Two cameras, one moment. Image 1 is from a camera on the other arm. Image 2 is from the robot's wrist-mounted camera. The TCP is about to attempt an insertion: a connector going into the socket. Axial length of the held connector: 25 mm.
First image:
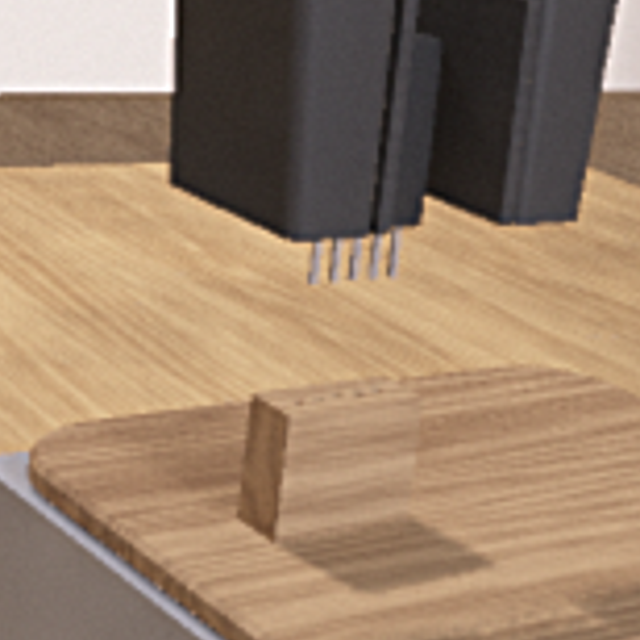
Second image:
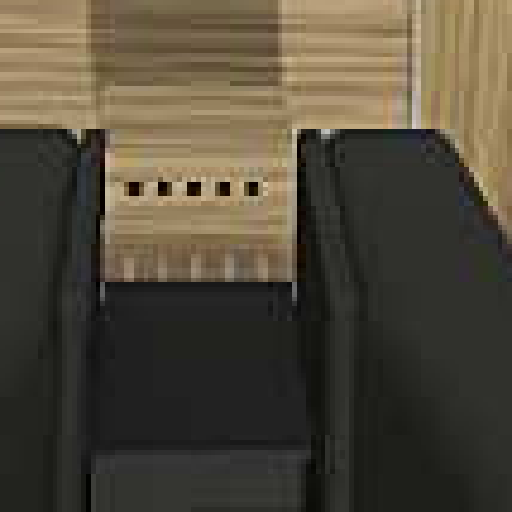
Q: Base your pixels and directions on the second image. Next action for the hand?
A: It's lined up and straight, so guide it straight in.
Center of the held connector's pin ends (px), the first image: (352, 279)
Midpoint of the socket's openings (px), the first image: (338, 394)
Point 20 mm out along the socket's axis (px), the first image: (360, 205)
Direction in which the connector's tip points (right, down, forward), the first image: [-0.11, 0.99, 0.11]
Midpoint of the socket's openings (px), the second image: (193, 189)
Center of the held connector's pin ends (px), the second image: (195, 262)
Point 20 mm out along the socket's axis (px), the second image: (196, 320)
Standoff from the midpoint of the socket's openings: 12.2 mm
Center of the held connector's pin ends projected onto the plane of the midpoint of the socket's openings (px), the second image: (193, 187)
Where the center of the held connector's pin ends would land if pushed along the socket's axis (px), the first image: (338, 395)
